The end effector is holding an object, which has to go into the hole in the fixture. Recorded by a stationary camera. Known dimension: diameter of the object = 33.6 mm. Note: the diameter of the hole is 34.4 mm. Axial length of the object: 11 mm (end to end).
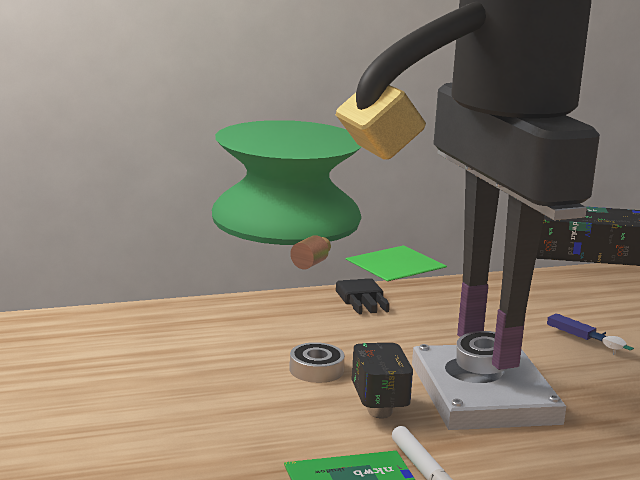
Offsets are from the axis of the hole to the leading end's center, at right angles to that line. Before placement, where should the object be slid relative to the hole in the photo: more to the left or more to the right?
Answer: It should be slid more to the left.
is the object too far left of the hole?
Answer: no
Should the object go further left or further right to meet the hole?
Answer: left
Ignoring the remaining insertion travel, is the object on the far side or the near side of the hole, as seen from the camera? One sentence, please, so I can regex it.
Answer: It is on the far side.
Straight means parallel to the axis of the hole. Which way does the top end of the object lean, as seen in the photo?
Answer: Left
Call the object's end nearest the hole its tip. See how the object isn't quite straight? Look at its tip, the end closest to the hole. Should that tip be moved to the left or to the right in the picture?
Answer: Left
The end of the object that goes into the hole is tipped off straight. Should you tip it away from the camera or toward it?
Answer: toward
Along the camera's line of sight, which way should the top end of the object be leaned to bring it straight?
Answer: Away from the camera
